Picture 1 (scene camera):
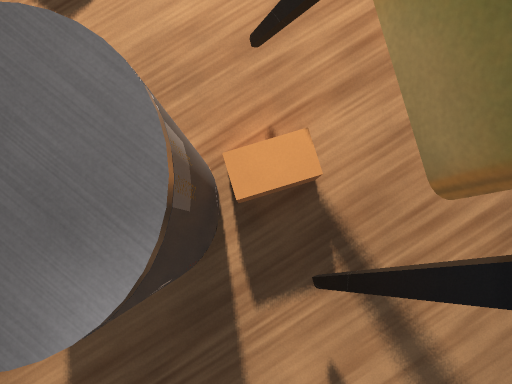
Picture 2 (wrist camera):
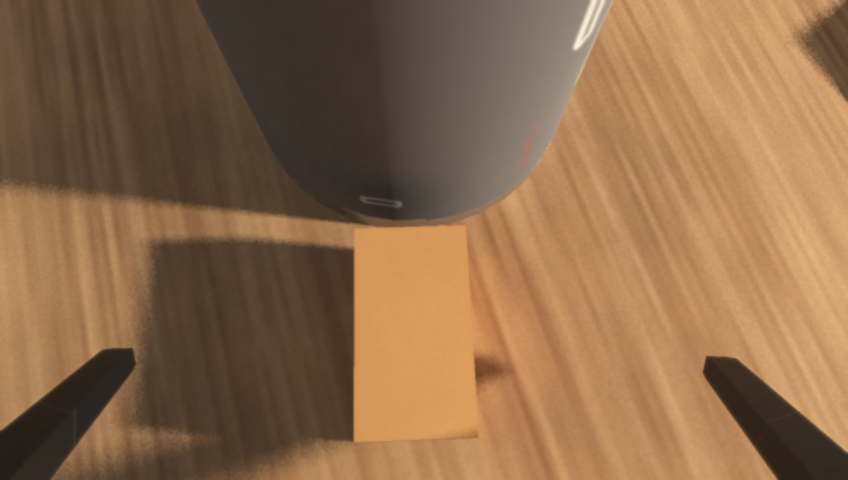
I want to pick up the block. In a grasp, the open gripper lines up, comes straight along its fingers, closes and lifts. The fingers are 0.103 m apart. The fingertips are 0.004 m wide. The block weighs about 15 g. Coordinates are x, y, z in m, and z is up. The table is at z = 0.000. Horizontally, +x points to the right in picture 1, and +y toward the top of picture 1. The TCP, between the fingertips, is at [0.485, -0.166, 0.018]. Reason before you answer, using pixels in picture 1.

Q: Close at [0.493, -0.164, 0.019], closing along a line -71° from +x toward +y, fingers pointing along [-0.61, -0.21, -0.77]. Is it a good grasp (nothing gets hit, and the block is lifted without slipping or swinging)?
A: Open fingertips: [263, 43] and [343, 266]
Their height above the table: 0.019 m
Way in: clear.
The fingers overlap it by 0.005 m from their tips.
Width at the pads: 0.020 m
Once gripped, the pads press on it head-on.
Weight: about 15 g
Center of mass: [271, 167]
The pads can hold that.
Answer: Yes
